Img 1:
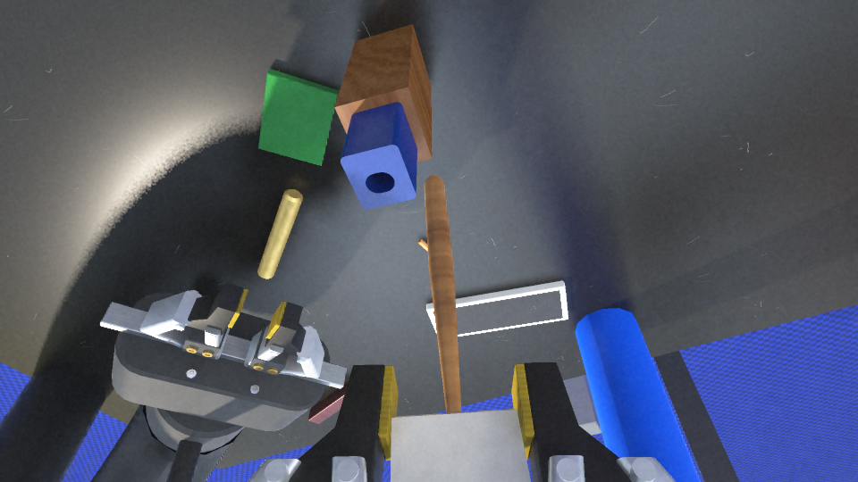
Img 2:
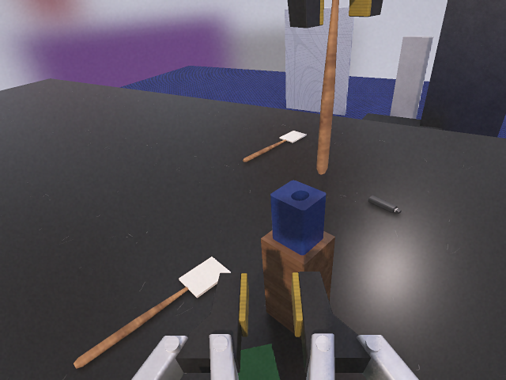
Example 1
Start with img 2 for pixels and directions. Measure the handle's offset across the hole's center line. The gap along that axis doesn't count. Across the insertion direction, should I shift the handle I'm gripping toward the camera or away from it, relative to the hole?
I should shift it toward the camera.

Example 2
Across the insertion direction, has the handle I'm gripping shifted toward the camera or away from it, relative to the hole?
It has shifted away from the camera.

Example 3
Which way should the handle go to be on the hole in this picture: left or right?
left

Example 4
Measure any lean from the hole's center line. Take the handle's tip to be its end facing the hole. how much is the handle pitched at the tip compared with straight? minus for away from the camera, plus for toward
+2°

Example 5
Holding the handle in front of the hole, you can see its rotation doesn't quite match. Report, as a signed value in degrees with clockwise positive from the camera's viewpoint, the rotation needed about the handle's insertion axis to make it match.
-13 degrees

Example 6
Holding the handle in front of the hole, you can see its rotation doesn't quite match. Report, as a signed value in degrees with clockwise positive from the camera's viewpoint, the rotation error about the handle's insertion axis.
+13 degrees

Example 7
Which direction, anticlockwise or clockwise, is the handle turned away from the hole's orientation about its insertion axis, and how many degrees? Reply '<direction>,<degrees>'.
clockwise,13
